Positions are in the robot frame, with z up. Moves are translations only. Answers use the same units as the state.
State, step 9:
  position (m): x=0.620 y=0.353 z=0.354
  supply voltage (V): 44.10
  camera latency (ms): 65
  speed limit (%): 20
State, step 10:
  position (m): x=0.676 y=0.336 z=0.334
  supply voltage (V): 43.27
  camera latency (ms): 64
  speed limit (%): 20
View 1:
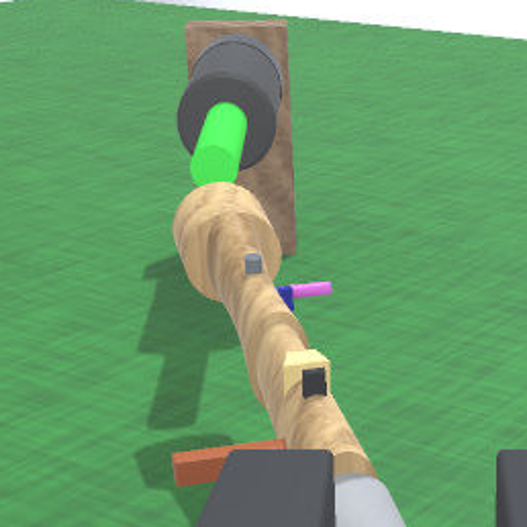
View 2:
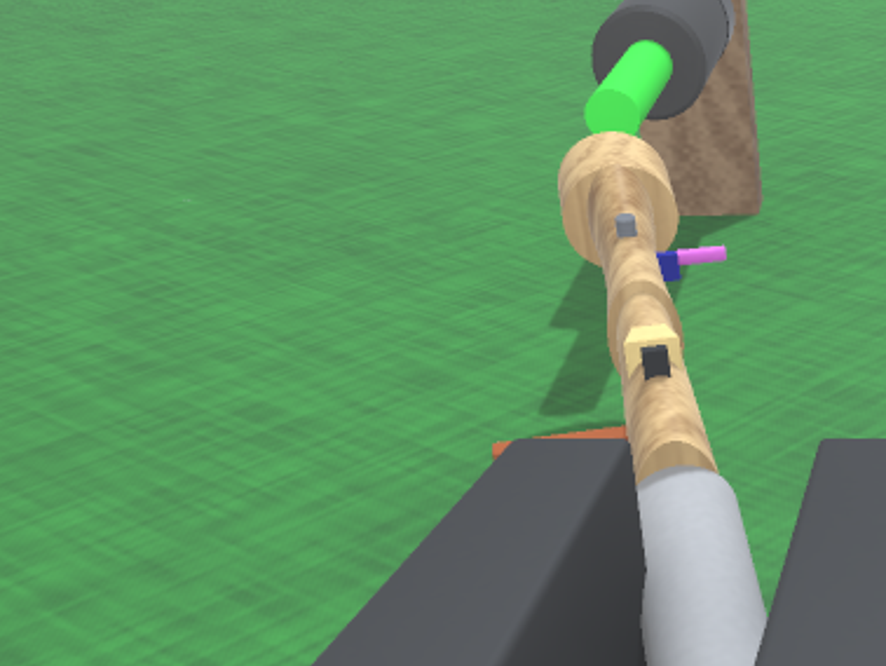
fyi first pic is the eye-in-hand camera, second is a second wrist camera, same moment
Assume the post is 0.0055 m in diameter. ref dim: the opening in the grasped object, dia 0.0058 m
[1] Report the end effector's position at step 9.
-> x=0.620 y=0.353 z=0.354
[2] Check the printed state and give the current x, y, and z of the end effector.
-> x=0.676 y=0.336 z=0.334
